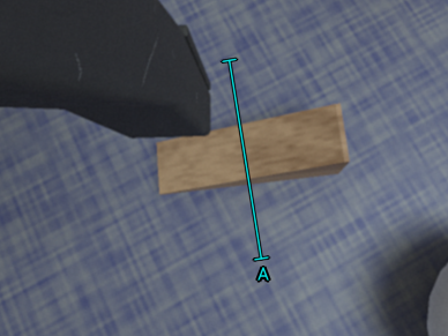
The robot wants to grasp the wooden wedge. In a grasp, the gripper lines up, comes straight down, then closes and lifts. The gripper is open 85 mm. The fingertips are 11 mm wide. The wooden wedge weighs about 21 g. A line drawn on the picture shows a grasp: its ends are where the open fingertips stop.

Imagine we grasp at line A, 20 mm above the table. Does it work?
No
